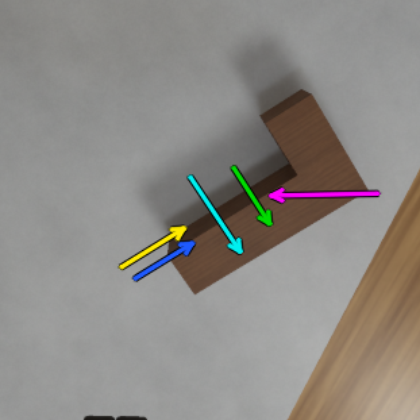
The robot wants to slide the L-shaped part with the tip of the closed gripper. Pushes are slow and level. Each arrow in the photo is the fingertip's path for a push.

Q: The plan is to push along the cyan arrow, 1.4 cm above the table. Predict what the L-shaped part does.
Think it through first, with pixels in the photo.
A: The push goes from [190, 177] to [240, 251].
In the photo, it goes mostly down.
The center of mass is at [271, 196].
The push's line passes left of the center of mass.
Pushing down, left of the center of mass, turns it counterclockwise.
Answer: It slides, and turns counterclockwise by about 35° (seen from above).
